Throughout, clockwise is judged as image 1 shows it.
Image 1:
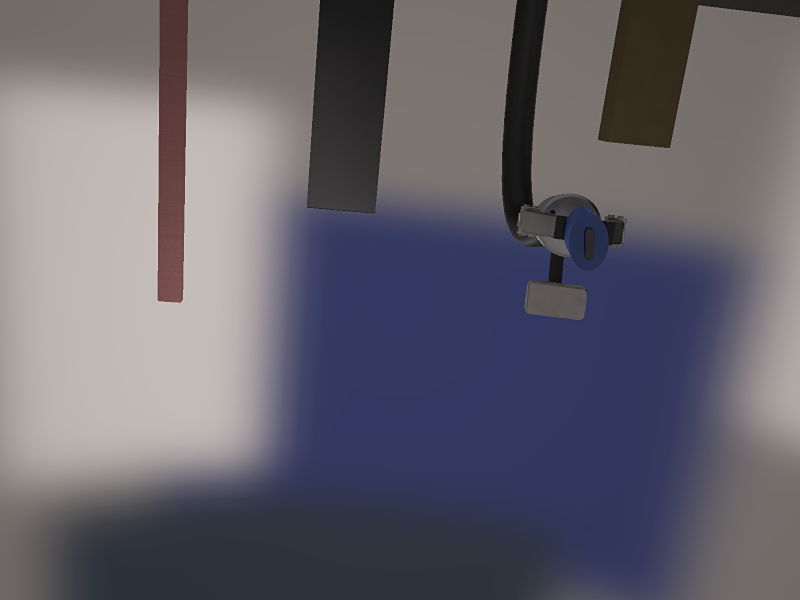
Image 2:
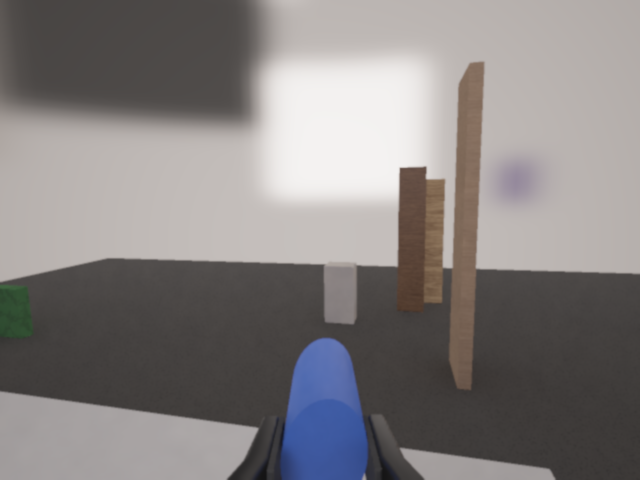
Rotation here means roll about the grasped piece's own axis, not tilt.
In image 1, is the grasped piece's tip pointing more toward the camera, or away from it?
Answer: Toward
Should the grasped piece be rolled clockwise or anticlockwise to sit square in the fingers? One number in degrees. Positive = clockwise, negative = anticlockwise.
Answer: 9.2
